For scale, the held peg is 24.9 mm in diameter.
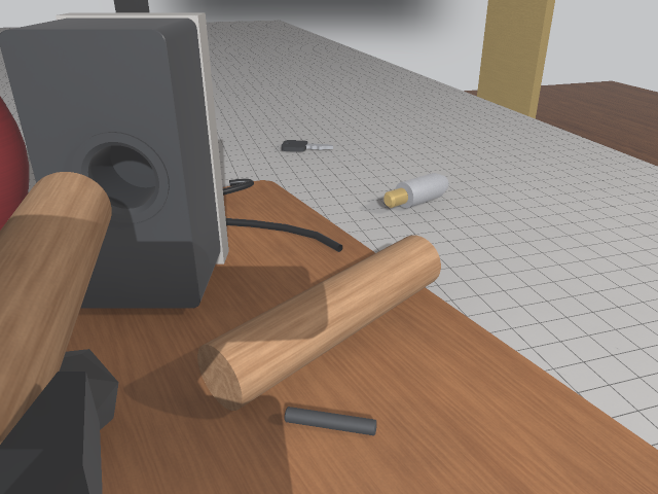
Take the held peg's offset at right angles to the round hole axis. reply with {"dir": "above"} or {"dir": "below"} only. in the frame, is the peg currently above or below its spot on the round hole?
{"dir": "above"}
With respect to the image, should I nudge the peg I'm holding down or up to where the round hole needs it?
down
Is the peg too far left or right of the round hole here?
left
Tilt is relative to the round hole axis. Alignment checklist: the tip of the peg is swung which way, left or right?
left
